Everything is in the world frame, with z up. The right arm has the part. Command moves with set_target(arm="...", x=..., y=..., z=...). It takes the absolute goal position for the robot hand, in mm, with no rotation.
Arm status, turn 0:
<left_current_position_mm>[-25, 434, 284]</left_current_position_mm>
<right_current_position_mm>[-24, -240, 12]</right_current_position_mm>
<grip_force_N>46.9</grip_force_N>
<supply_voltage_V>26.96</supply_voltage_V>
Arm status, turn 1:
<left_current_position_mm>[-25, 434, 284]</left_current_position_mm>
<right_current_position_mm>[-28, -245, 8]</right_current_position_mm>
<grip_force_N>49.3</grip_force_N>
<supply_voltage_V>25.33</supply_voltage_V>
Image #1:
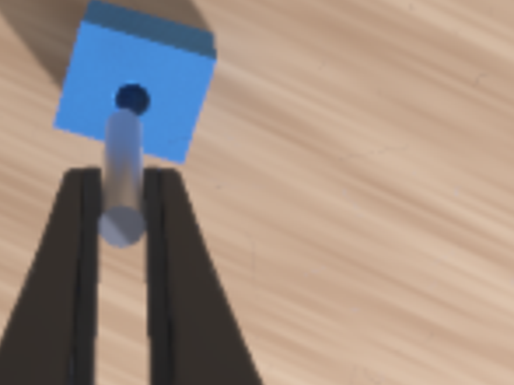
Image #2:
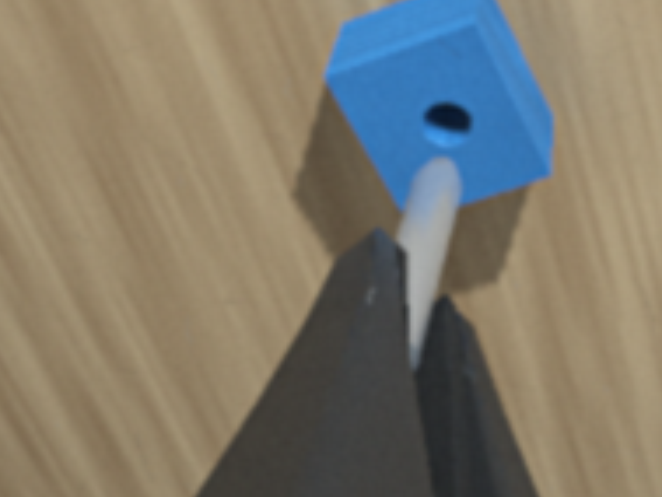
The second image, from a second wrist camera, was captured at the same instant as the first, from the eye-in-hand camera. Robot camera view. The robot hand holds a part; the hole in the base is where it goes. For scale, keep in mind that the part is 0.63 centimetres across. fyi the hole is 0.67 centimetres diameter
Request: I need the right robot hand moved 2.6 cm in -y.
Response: set_target(arm="right", x=-28, y=-271, z=8)

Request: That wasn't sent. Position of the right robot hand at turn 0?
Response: [-24, -240, 12]
